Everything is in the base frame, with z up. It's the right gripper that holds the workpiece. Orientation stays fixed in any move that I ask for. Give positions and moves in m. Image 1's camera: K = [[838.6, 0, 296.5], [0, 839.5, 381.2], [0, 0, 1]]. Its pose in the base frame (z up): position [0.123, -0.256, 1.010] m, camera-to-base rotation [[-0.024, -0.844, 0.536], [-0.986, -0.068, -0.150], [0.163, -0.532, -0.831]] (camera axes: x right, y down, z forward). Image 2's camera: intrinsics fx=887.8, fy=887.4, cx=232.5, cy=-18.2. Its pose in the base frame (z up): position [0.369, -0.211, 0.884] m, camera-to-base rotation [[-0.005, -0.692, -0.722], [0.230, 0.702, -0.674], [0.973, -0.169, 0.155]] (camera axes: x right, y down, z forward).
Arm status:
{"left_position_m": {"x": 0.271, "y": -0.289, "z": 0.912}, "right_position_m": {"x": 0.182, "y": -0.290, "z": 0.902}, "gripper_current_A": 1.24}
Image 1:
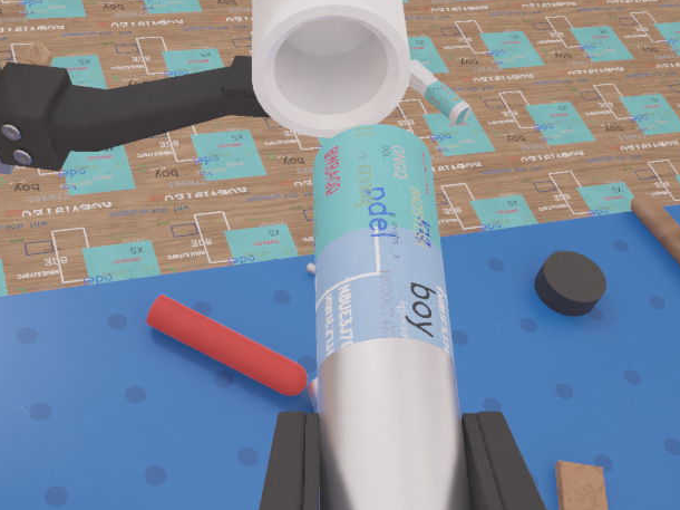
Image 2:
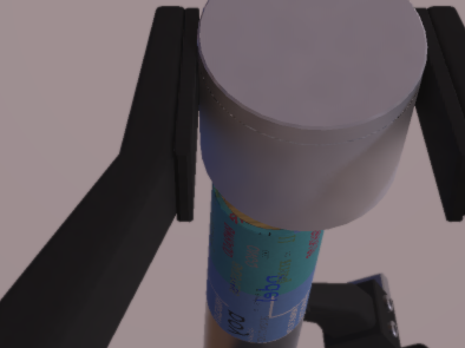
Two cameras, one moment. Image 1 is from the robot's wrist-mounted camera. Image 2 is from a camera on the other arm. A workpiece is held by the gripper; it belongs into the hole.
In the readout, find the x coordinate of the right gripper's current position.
0.182 m
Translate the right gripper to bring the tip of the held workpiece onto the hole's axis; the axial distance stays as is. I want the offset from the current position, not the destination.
{"x": 0.000, "y": 0.007, "z": 0.001}
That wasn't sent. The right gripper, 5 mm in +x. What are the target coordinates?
{"x": 0.187, "y": -0.290, "z": 0.902}
